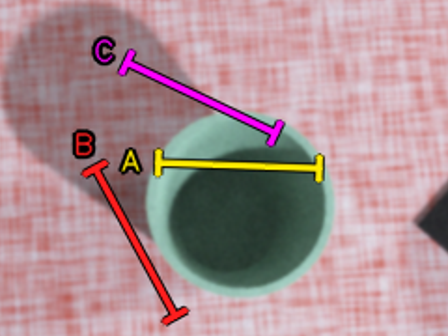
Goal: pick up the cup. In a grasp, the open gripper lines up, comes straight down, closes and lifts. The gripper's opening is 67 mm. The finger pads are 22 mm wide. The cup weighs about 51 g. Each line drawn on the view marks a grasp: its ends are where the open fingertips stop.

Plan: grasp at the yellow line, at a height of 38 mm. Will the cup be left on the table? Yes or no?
Yes
